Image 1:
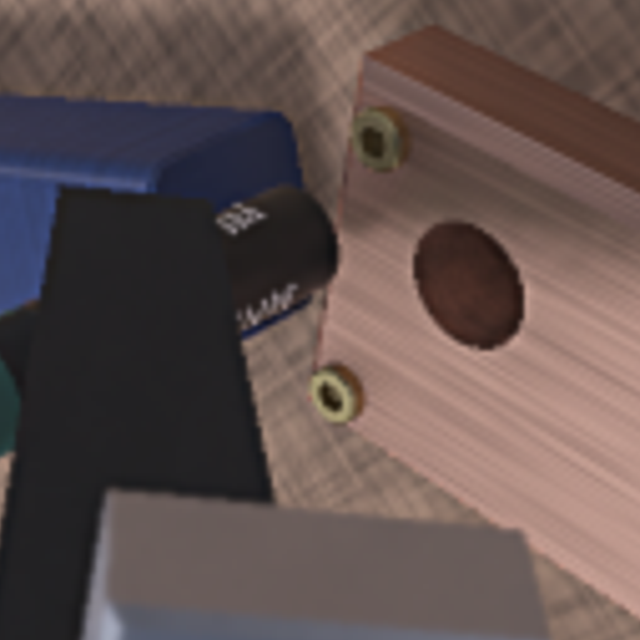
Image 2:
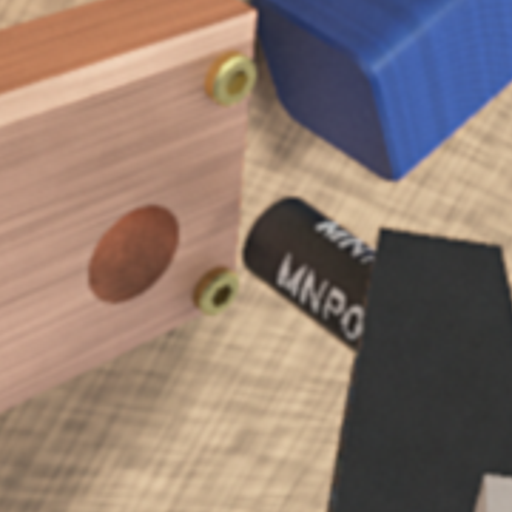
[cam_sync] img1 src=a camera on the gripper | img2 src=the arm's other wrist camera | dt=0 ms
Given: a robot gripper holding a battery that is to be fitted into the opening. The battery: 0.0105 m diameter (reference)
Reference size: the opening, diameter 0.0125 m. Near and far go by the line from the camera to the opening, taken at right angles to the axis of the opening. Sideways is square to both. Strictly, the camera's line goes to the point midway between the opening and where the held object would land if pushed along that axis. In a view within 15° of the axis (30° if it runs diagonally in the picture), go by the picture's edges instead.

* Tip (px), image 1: [299, 237]
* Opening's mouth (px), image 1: [467, 285]
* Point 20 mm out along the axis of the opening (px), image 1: [325, 368]
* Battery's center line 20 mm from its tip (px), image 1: [148, 312]
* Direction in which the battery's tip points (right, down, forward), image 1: [0.72, -0.29, 0.63]
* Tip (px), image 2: [274, 234]
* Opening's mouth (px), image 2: [134, 254]
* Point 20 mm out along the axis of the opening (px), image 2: [252, 349]
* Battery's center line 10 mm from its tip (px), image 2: [334, 278]
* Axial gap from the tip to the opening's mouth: 6 mm
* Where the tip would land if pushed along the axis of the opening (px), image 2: [238, 208]
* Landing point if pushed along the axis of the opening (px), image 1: [343, 215]
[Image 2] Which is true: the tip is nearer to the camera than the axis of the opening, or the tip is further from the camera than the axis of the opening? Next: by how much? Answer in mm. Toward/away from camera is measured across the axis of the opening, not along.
10 mm further
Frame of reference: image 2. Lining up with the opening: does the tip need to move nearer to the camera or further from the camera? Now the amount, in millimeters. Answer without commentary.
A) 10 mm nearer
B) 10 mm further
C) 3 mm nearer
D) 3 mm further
A
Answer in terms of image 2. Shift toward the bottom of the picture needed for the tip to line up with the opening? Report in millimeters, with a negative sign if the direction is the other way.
+11
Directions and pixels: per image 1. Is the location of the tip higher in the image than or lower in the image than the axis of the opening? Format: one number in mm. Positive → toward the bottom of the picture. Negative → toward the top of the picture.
-11
